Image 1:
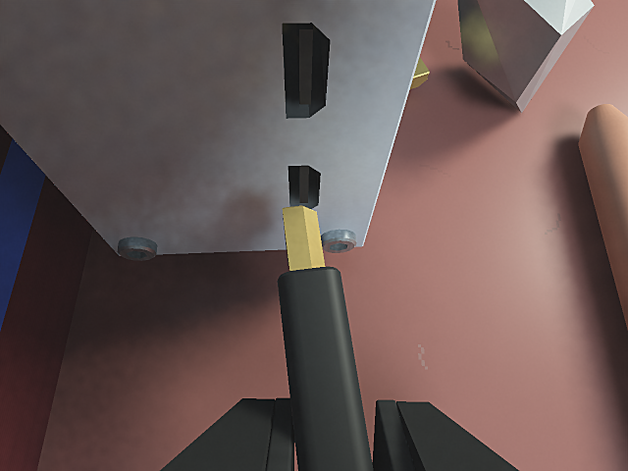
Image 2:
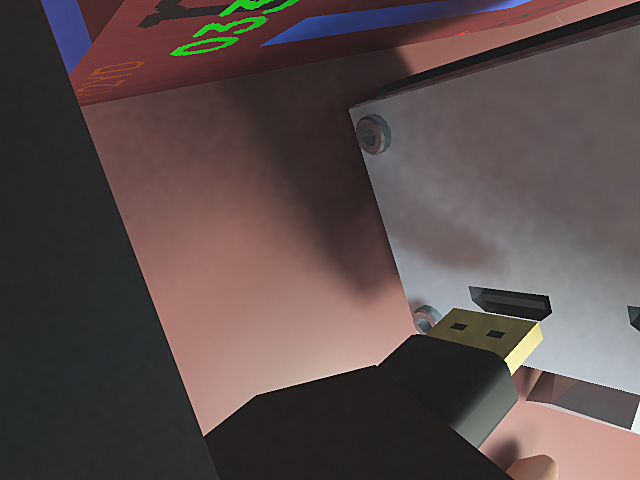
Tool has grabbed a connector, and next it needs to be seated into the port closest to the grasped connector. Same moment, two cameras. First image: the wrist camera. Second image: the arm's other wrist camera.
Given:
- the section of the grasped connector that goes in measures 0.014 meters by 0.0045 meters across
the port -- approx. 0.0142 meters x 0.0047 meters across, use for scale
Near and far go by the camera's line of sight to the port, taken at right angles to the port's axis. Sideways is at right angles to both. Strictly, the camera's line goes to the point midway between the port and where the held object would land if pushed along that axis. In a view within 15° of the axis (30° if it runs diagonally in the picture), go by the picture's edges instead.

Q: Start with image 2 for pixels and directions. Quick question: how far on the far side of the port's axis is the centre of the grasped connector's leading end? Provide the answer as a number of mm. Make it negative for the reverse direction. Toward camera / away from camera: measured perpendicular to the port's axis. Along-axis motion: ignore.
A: -3

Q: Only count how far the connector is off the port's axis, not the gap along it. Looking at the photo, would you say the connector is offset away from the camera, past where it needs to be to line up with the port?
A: No

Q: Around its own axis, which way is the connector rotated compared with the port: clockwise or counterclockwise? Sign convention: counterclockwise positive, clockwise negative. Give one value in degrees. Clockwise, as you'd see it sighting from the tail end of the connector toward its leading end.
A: 1

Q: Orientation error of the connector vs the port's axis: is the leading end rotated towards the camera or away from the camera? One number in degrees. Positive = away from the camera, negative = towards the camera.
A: -4

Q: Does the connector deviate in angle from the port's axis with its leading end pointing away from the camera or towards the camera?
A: towards

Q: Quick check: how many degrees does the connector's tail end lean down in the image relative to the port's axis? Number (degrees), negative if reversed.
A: 3

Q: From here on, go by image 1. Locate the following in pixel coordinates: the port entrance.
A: [304, 190]

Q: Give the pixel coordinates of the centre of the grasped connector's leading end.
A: [300, 227]

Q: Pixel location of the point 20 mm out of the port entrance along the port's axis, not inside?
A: [310, 317]

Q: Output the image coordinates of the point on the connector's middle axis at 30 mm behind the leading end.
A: [331, 458]

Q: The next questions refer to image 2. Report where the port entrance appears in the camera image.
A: [508, 303]

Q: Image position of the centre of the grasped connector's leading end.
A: [497, 326]

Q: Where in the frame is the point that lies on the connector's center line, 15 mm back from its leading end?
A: [434, 391]

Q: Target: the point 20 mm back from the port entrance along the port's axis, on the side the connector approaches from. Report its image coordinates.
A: [429, 372]

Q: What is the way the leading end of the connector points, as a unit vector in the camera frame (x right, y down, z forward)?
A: [0.72, -0.48, 0.49]

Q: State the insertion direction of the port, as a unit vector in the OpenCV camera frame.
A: [0.75, -0.41, 0.53]

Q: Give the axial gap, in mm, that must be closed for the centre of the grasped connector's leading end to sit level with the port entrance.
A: 8 mm

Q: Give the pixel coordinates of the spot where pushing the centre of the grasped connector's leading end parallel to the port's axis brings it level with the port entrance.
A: [526, 300]

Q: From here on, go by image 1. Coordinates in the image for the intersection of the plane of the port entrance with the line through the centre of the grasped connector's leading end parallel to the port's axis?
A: [297, 179]
